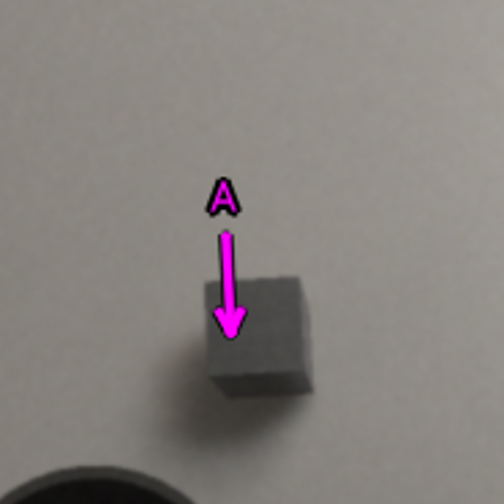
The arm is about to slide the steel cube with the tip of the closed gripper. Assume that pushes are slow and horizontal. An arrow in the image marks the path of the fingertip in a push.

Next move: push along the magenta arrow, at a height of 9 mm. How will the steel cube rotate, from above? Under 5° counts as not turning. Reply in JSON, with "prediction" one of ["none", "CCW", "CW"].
{"prediction": "CCW"}
